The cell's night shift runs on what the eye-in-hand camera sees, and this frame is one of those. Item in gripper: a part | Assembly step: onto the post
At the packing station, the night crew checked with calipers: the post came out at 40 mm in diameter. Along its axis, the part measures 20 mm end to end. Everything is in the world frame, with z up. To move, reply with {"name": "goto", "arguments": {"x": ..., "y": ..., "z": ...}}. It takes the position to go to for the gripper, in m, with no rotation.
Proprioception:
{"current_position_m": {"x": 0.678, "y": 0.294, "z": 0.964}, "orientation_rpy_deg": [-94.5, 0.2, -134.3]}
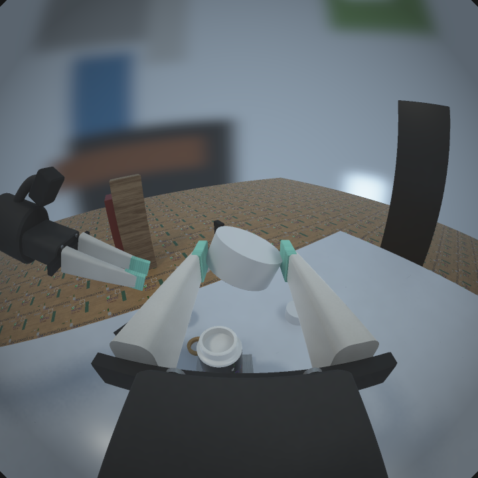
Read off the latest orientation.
[-94.5, 0.2, -134.3]
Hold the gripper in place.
{"name": "goto", "arguments": {"x": 0.678, "y": 0.294, "z": 0.964}}
